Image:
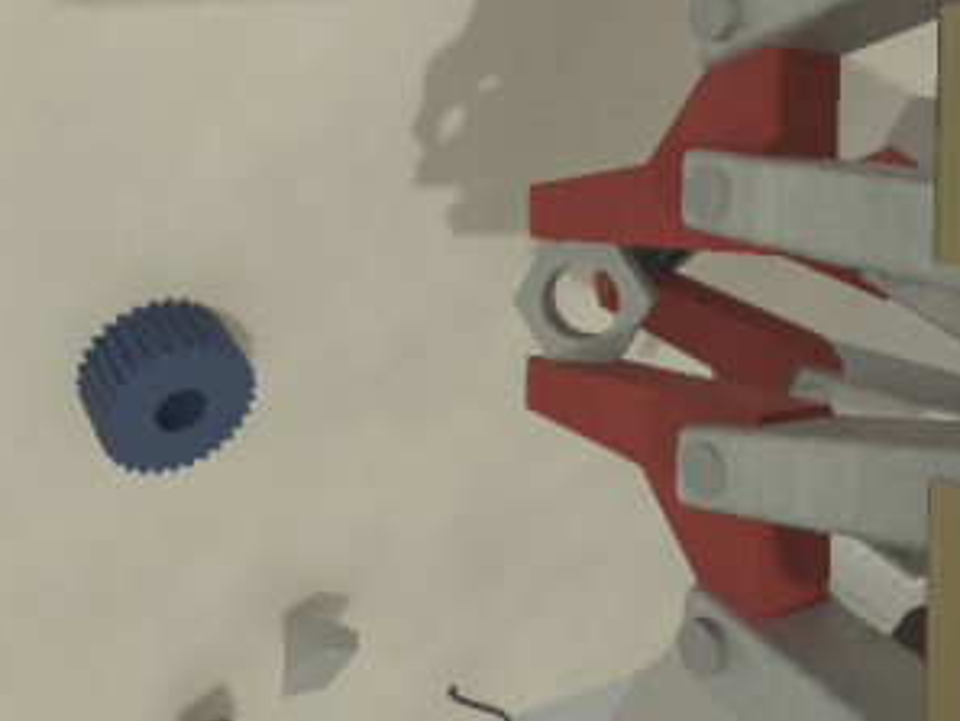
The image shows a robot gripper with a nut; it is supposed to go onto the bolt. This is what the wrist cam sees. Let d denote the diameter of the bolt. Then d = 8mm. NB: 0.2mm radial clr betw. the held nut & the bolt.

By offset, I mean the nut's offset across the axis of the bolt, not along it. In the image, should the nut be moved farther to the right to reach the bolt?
Yes
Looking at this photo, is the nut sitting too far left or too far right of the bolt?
It's sitting too far left.
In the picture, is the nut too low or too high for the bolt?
It's too low in the picture.
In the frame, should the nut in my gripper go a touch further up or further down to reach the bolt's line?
up
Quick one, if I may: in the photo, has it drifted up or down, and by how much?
Down, 3.9 mm
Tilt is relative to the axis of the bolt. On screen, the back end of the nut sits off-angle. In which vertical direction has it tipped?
Up
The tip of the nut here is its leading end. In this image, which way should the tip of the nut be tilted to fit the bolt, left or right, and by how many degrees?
Right, 5.9 degrees
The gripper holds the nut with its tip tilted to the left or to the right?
The tip is tilted to the left.
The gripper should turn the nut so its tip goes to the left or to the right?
So the tip goes to the right.
